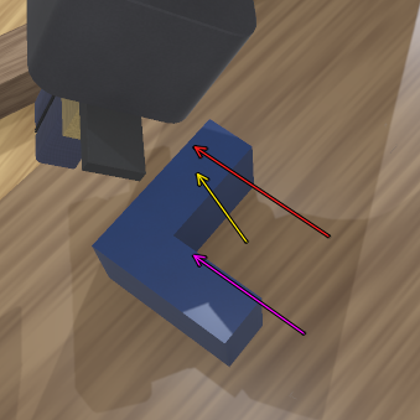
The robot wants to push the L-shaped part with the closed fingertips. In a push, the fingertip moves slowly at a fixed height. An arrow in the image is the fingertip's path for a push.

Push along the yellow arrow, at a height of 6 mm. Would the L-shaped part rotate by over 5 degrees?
Yes

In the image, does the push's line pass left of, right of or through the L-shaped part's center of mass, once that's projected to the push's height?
Right of it

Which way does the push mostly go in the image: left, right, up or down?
up
